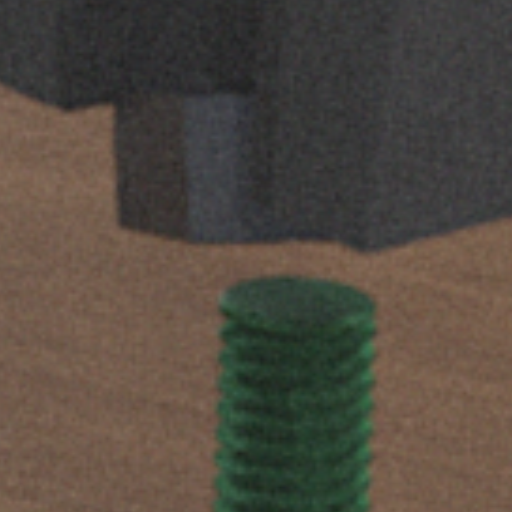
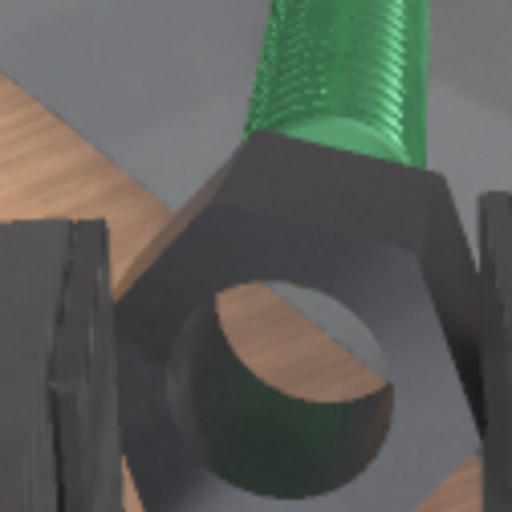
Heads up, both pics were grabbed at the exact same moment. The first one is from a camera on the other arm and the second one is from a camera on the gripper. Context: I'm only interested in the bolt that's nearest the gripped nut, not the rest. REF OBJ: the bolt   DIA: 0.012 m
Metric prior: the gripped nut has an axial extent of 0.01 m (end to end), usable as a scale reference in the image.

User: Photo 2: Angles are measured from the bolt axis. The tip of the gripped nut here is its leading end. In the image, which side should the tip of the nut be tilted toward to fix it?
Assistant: Left
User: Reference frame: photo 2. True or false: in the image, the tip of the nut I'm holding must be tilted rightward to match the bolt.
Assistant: False
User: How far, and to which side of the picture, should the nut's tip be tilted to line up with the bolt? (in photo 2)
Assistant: 9° to the left
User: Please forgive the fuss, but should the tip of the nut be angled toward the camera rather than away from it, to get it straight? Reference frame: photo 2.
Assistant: Yes
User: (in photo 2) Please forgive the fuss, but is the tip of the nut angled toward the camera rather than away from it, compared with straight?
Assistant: No
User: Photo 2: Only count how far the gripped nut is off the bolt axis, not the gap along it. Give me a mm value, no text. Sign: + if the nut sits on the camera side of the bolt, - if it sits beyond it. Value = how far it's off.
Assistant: -2.9
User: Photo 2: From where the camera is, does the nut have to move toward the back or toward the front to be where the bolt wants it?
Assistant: front
